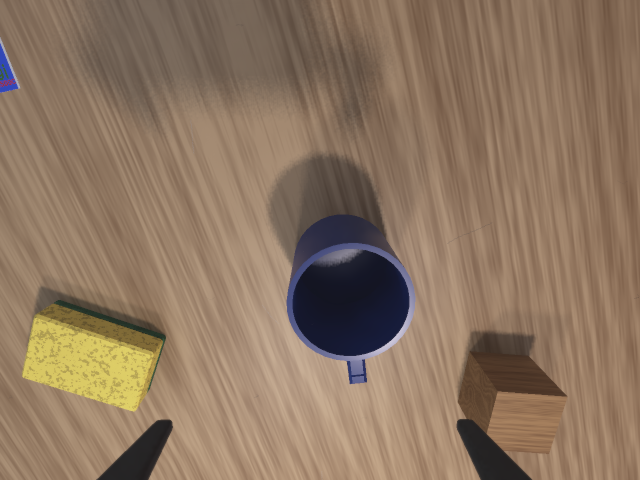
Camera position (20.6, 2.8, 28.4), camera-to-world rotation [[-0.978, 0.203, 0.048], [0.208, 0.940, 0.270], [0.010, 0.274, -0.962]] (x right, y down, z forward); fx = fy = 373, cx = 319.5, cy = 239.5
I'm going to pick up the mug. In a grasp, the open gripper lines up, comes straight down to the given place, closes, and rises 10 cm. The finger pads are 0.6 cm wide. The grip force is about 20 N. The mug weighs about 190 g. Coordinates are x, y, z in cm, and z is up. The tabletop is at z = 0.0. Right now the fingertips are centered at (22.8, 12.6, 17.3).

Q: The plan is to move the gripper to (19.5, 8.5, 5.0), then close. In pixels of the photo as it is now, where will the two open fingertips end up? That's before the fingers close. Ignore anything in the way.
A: (272, 219) and (431, 220)

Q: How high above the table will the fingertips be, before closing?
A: 5.0 cm

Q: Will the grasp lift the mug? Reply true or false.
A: false

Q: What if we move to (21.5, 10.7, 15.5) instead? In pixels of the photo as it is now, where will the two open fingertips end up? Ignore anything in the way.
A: (205, 342) and (466, 342)

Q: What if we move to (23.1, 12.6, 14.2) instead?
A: (193, 372) and (425, 372)

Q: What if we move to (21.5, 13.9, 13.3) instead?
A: (240, 376) and (456, 375)

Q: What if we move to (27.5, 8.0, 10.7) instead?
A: (103, 267) and (307, 268)

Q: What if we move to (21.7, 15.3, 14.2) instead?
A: (239, 416) and (461, 415)

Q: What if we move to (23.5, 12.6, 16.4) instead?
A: (164, 409) and (429, 408)

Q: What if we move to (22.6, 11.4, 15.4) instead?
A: (184, 362) and (440, 362)
